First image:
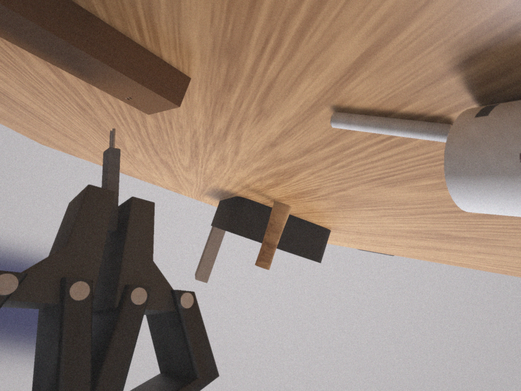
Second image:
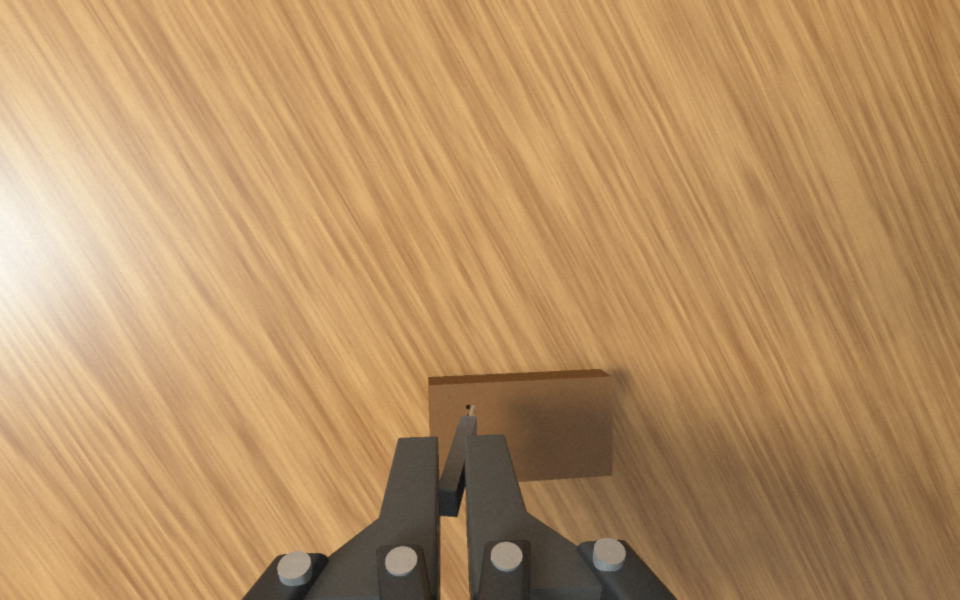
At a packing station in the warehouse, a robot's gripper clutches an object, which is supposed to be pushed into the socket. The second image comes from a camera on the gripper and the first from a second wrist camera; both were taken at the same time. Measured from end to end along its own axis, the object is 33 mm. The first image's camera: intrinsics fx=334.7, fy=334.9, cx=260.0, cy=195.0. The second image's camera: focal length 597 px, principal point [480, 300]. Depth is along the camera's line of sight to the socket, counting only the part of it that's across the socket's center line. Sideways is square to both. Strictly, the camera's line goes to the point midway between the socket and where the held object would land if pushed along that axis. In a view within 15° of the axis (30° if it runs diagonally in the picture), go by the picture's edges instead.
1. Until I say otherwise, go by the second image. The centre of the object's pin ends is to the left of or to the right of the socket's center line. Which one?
Right

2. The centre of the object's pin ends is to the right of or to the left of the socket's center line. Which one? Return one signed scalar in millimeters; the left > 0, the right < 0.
-1

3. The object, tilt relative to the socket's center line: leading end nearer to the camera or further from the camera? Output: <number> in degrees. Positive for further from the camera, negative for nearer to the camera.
-8

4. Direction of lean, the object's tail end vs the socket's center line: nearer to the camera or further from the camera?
Further

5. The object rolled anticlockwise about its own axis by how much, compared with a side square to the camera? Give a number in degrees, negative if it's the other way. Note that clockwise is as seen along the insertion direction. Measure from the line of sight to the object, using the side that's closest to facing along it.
16

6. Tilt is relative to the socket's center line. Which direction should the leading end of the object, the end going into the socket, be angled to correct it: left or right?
left

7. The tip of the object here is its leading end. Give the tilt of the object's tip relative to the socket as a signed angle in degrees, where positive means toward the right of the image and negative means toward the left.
+19°

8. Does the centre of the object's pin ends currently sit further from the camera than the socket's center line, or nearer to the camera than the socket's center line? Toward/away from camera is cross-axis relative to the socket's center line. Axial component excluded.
Nearer

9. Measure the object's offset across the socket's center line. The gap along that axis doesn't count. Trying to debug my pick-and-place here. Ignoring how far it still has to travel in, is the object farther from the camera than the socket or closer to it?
Closer
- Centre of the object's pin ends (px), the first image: [112, 129]
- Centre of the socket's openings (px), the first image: [128, 98]
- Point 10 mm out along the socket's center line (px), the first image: [117, 126]
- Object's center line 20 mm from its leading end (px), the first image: [110, 189]
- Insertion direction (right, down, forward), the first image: [0.32, -0.94, 0.14]
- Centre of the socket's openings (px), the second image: [468, 411]
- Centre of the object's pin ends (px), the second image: [473, 411]
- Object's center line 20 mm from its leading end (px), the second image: [459, 461]
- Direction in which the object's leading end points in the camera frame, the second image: [0.14, -0.33, 0.94]
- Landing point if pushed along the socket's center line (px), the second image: [468, 399]
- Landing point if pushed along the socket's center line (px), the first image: [125, 99]
